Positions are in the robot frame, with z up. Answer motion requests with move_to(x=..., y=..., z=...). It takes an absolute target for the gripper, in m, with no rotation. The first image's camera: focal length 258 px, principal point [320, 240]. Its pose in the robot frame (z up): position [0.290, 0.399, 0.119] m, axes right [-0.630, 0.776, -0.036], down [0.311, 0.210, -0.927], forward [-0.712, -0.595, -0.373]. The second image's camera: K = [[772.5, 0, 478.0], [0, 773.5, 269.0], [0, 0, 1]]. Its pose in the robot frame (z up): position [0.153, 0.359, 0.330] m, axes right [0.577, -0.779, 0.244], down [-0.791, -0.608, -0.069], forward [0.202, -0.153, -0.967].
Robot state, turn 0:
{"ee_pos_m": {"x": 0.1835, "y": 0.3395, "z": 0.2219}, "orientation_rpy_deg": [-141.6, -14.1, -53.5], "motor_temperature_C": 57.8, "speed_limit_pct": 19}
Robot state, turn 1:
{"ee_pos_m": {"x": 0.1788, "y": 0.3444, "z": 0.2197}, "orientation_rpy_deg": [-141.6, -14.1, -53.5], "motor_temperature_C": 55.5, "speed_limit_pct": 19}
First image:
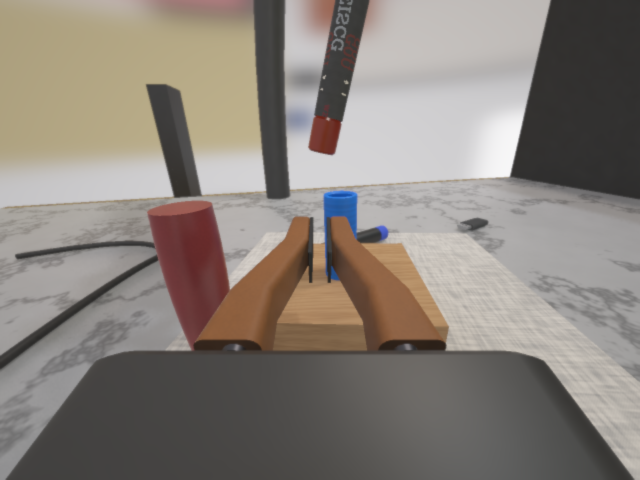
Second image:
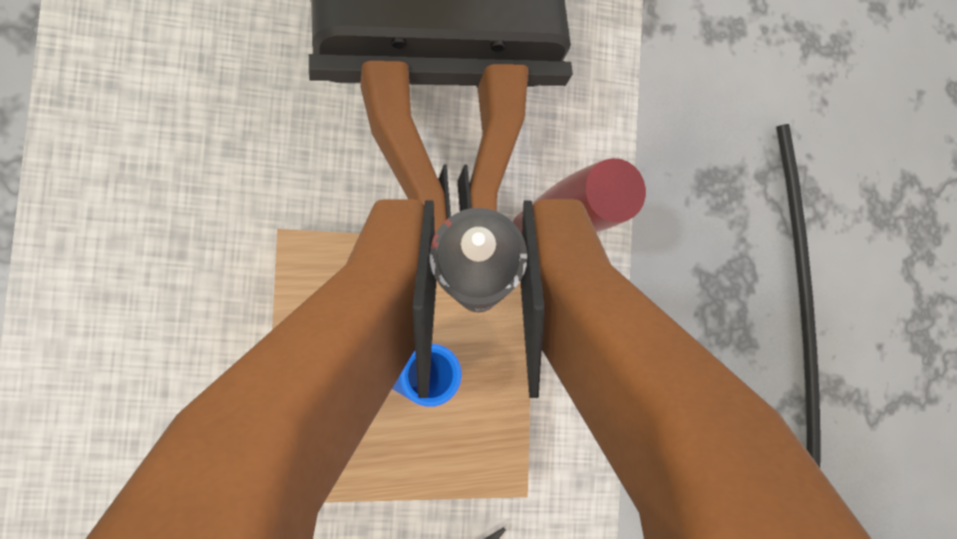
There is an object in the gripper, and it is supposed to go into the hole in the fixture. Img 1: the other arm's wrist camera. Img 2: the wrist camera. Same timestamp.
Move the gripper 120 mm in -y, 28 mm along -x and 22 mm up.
move_to(x=0.1508, y=0.2244, z=0.2417)

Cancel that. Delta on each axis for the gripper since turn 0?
{"x": -0.0047, "y": 0.0049, "z": -0.0022}

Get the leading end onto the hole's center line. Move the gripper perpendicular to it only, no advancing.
move_to(x=0.1526, y=0.3365, z=0.2197)
